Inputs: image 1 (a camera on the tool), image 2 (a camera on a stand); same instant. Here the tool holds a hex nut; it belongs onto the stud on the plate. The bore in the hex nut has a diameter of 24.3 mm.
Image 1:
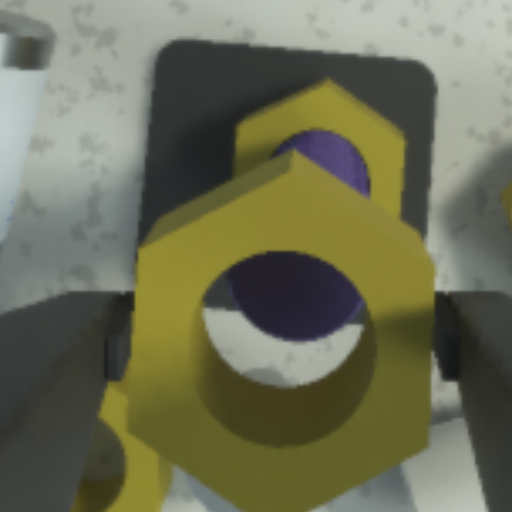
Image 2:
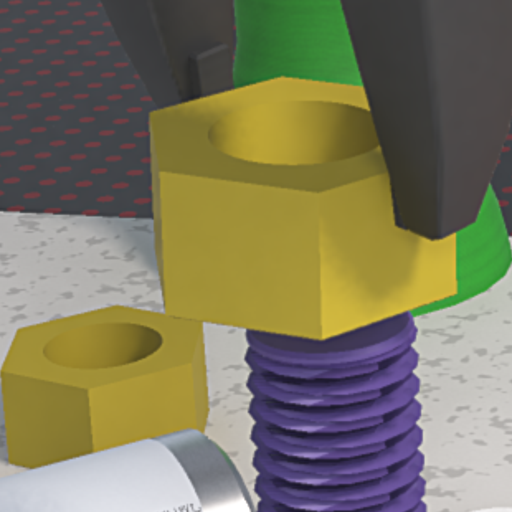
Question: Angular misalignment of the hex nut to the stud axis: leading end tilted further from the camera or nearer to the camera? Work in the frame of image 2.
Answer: Further

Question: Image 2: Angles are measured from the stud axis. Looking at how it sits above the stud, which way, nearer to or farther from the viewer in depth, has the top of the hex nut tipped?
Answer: Toward the viewer

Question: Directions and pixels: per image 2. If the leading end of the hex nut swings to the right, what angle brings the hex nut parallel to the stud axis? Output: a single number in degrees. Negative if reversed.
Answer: +2

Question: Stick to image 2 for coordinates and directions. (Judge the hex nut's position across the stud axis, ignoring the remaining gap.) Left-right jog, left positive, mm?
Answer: -3 mm
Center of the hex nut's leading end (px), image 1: x=284, y=300
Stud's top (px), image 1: x=297, y=267
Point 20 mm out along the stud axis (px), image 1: x=288, y=306
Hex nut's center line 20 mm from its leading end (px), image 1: x=282, y=346
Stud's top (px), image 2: x=329, y=322
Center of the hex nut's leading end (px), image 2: x=302, y=273
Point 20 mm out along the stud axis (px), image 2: x=320, y=183
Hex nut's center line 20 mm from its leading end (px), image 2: x=299, y=134
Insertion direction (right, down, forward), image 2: [0.05, 0.96, 0.26]
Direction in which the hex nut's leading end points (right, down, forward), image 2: [0.00, 0.95, 0.30]
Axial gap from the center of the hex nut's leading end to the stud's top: 8 mm
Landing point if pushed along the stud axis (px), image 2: x=306, y=325
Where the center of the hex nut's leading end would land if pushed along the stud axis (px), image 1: x=288, y=286
